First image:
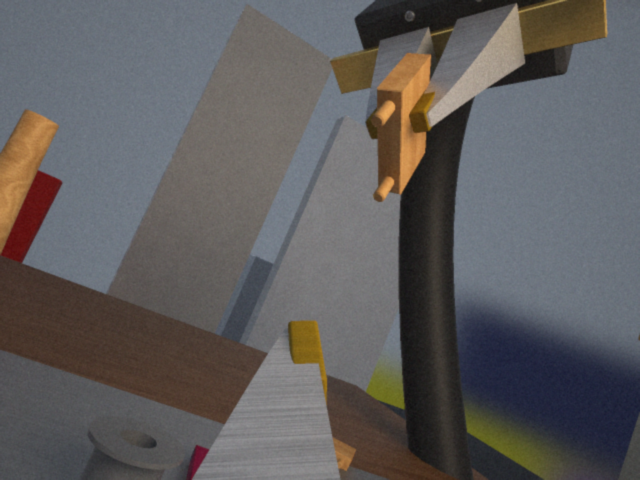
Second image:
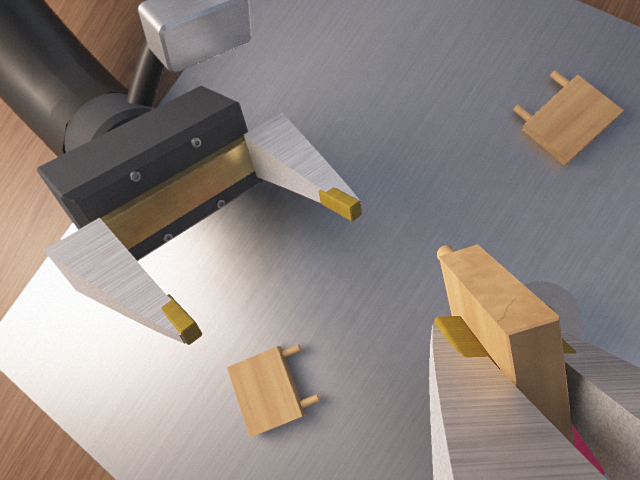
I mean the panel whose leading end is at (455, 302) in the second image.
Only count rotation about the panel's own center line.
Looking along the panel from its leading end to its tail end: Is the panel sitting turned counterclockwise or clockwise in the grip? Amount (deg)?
Clockwise, 17°

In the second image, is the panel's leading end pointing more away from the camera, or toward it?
Away

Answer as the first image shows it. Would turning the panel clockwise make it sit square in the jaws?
No

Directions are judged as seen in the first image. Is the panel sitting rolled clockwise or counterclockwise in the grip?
Clockwise

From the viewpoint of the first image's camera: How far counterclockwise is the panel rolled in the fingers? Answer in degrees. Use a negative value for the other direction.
-17
